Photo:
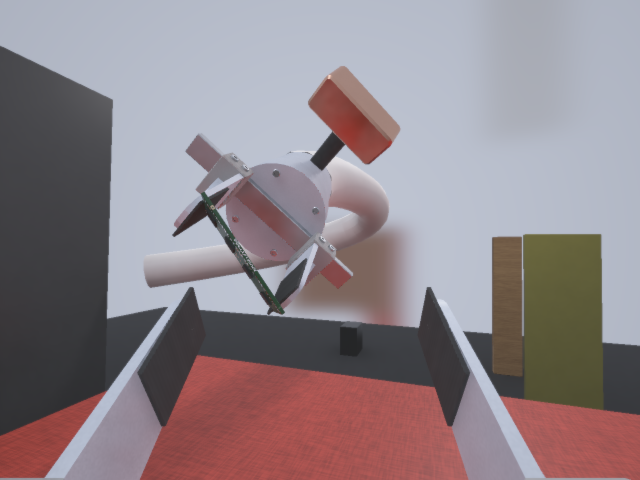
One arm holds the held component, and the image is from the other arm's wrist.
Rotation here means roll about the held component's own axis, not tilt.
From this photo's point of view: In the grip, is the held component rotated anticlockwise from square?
no

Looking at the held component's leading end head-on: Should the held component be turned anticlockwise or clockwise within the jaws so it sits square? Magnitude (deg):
anticlockwise, 16°

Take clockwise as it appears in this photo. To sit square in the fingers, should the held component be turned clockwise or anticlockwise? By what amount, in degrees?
anticlockwise, 16°
